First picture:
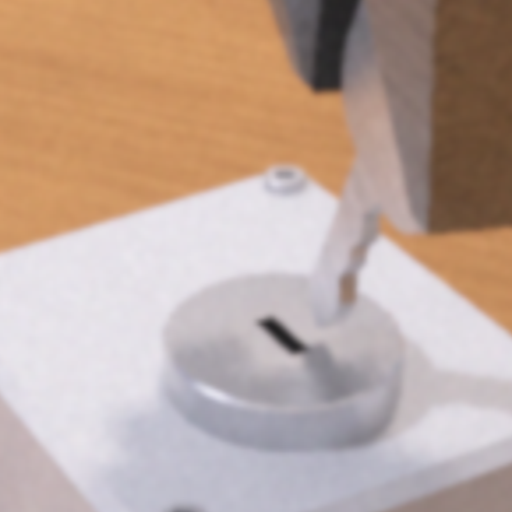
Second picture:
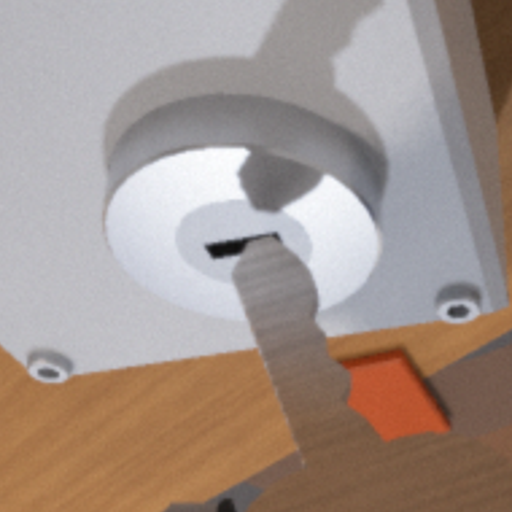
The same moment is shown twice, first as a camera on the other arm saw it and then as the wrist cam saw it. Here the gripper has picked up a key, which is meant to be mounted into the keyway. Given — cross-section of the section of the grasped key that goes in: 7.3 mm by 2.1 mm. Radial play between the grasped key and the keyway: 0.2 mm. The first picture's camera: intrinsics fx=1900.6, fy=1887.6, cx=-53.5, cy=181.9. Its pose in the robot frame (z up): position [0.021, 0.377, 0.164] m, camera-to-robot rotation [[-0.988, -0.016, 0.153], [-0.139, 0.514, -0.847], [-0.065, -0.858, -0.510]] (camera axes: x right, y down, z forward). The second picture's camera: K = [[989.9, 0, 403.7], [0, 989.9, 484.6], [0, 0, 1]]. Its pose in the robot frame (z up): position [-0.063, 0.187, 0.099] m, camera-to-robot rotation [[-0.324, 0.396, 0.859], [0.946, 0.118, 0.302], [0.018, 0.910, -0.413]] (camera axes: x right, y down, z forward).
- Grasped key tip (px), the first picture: (322, 319)
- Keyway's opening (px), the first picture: (282, 335)
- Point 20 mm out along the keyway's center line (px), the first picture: (287, 185)
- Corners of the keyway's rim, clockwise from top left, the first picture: (254, 322), (273, 315), (310, 350), (292, 356)
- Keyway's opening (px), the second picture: (244, 245)
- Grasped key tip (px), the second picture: (261, 246)
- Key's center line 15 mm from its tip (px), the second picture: (311, 368)
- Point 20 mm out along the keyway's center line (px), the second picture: (233, 426)
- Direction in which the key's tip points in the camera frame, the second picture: [-0.36, -0.81, 0.46]
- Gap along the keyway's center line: 3.1 mm
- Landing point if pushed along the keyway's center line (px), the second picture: (262, 220)
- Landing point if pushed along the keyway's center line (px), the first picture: (321, 341)

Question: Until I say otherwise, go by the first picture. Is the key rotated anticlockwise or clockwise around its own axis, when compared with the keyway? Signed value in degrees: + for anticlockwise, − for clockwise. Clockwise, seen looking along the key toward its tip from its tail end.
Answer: -13.5

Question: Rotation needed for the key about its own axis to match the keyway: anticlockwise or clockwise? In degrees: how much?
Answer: 13.5° anticlockwise

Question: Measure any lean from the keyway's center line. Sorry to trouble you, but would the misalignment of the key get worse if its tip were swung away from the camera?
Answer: Yes

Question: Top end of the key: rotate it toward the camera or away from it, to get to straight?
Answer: Away

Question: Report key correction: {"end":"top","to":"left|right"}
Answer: {"end":"top","to":"left"}

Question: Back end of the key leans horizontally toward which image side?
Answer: Right

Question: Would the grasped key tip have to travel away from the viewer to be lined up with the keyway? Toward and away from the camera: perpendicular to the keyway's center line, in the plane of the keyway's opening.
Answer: Yes

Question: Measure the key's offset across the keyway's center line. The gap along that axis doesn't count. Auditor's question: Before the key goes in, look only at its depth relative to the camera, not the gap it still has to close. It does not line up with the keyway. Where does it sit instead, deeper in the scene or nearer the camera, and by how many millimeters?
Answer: Nearer the camera, 0.8 mm

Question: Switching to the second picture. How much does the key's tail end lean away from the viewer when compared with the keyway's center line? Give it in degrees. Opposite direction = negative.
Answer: -8.7

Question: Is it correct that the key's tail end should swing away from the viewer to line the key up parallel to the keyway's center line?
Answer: Yes
